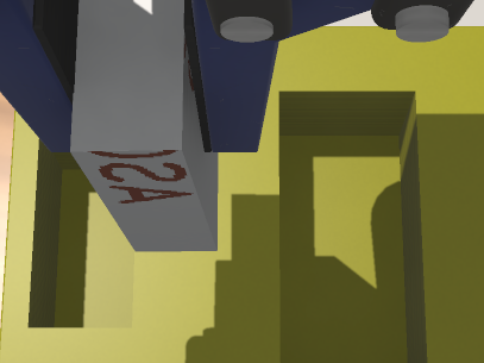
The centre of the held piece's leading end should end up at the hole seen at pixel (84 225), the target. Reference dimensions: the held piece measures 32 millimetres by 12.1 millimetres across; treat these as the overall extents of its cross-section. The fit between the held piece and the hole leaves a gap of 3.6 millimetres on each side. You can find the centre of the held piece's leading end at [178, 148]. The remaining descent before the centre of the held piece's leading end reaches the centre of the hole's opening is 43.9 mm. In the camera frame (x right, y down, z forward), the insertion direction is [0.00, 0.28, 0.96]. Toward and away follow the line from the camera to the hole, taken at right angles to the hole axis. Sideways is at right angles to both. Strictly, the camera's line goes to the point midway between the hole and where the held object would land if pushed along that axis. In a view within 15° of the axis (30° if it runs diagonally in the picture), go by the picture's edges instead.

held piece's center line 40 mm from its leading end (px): [136, 32]
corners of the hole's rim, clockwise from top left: [39, 128], [138, 128], [132, 327], [27, 327]
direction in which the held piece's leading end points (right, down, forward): [0.05, 0.28, 0.96]
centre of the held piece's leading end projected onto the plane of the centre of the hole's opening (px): [194, 224]
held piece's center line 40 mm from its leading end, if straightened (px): [154, 34]

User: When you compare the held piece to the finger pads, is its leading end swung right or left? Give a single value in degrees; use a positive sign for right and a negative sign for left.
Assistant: +3

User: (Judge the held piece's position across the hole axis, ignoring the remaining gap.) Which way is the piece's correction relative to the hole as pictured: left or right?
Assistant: Left

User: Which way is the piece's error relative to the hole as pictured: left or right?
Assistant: Right

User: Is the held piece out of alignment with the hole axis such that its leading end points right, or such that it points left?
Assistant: right

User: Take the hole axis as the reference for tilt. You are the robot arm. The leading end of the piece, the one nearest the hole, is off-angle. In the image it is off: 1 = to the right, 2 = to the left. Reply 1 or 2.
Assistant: 1

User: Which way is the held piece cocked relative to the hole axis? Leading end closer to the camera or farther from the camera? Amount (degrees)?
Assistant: closer, 1 deg
